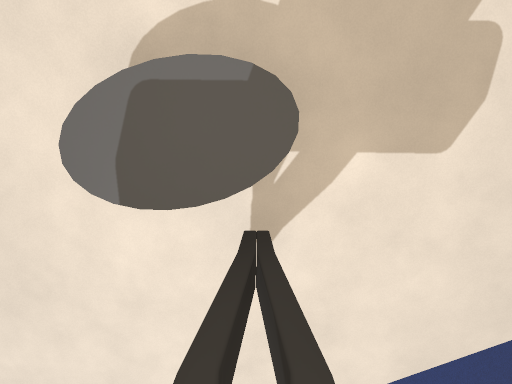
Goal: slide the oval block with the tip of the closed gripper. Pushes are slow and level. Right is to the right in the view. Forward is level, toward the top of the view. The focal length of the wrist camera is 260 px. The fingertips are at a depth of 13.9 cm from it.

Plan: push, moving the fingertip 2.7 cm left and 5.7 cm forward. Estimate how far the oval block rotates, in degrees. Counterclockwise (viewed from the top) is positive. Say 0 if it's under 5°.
0
